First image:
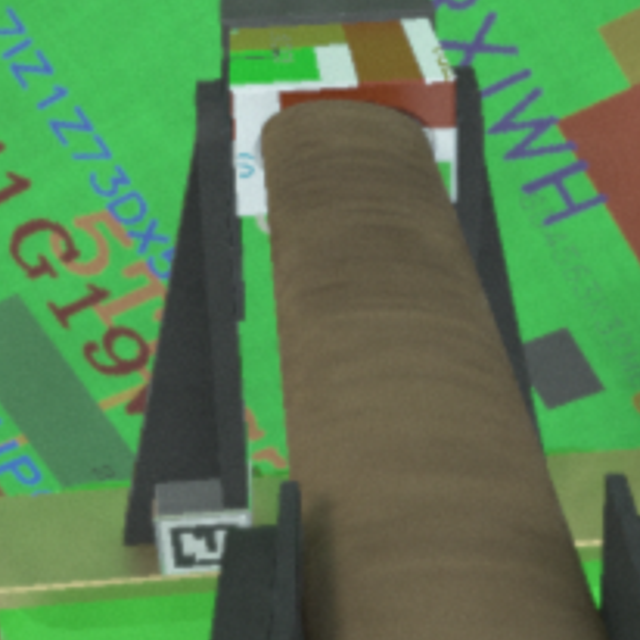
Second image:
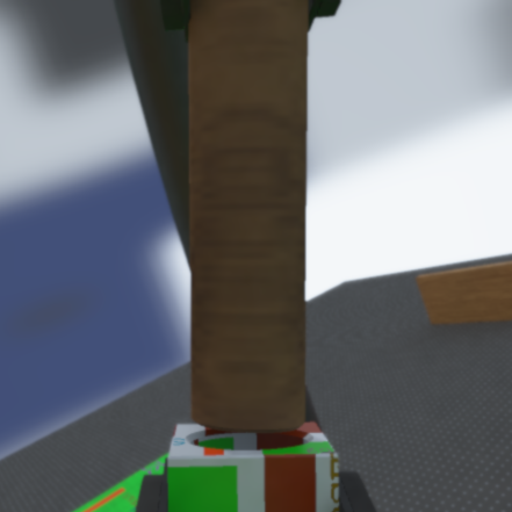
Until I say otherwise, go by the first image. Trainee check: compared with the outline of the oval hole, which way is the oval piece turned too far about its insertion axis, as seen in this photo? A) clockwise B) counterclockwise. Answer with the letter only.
A
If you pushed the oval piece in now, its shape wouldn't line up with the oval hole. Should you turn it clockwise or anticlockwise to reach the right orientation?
Turn it anticlockwise.
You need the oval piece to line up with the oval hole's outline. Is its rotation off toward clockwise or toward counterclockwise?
It's off toward clockwise.
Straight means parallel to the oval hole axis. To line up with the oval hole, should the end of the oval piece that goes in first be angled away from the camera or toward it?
away
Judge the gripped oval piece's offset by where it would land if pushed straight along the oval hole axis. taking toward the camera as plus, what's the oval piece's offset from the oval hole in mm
+3 mm
